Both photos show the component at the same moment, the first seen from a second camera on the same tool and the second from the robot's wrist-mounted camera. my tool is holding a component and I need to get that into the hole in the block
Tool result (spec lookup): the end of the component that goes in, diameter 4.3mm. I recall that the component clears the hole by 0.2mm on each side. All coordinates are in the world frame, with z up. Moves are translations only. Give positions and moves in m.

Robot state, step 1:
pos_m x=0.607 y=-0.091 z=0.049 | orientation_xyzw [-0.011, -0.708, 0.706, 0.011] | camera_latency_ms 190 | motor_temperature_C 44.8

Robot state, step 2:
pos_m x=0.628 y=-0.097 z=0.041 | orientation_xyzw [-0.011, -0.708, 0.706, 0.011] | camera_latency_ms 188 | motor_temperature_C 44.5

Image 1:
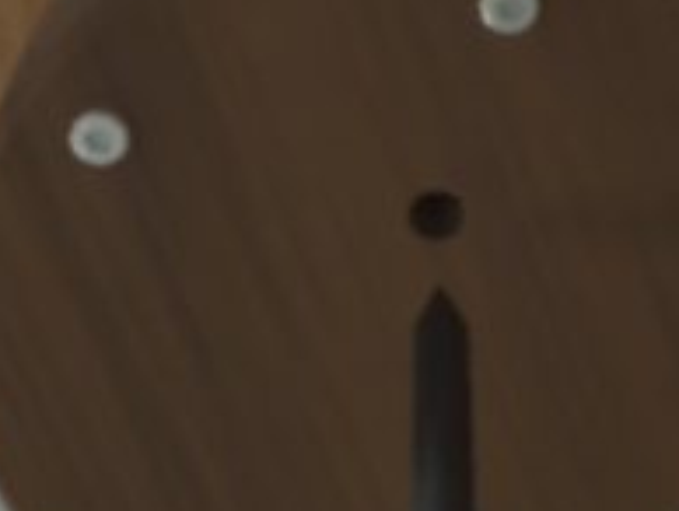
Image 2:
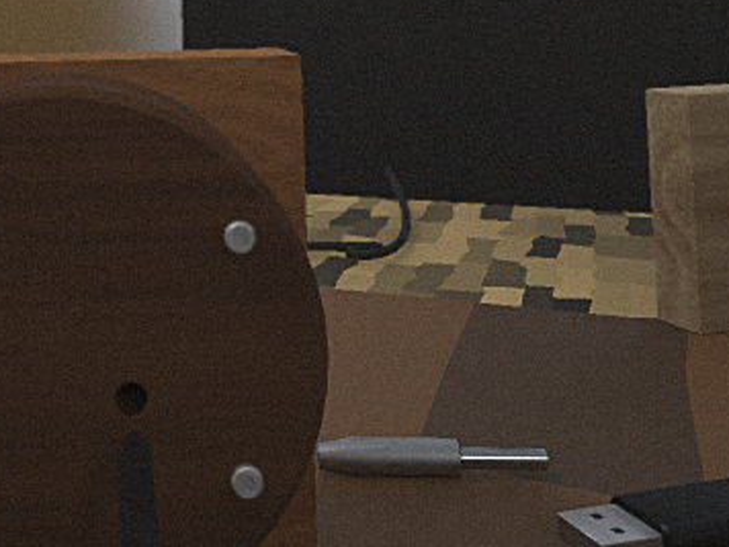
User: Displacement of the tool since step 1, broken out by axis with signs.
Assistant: x=0.021 y=-0.006 z=-0.008

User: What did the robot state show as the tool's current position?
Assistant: x=0.628 y=-0.097 z=0.041

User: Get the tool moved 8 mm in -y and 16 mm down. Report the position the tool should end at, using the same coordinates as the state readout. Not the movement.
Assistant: x=0.628 y=-0.105 z=0.025

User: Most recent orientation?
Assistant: [-0.011, -0.708, 0.706, 0.011]
